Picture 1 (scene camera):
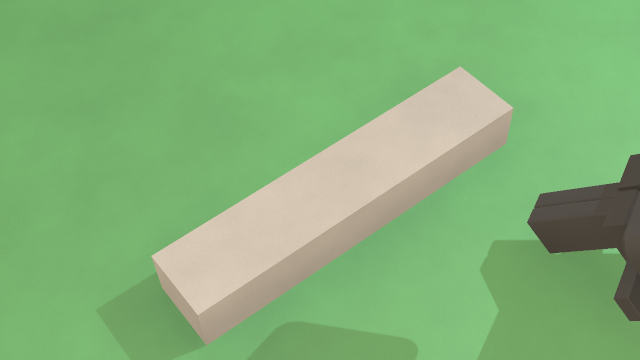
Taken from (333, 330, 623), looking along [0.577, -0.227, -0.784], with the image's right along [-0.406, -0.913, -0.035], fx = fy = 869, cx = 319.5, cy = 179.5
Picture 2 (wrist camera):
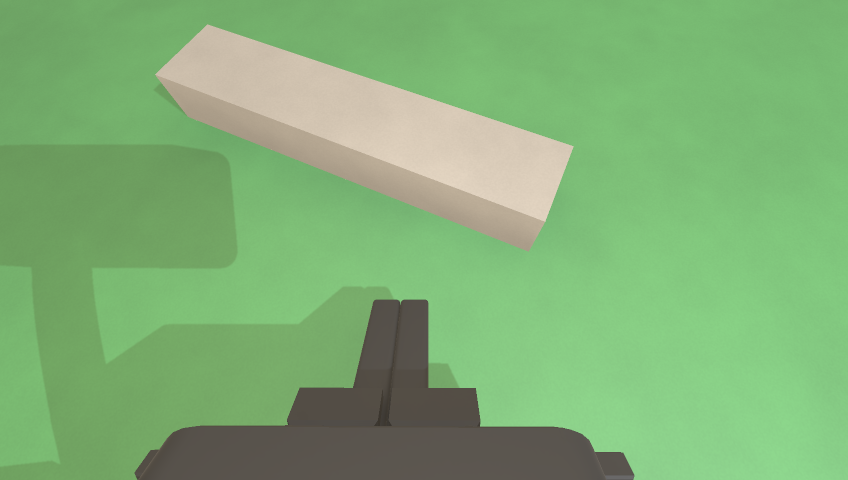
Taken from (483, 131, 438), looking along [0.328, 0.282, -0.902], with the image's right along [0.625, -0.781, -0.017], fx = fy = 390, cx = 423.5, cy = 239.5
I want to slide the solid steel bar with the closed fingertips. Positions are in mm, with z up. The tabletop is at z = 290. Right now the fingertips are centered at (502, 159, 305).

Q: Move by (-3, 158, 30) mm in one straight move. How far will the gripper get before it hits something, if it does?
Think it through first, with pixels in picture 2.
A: Path of the gripper's tip: (401, 323) to (75, 56)
Height above the table: 15 mm to 46 mm
Nothing is in the way.
Answer: All the way

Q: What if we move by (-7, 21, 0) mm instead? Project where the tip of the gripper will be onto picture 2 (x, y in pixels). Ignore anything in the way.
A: (344, 302)

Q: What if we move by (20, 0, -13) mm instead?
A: (436, 291)

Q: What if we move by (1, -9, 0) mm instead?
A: (423, 338)

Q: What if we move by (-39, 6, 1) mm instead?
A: (307, 409)

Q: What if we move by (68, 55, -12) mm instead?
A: (407, 143)
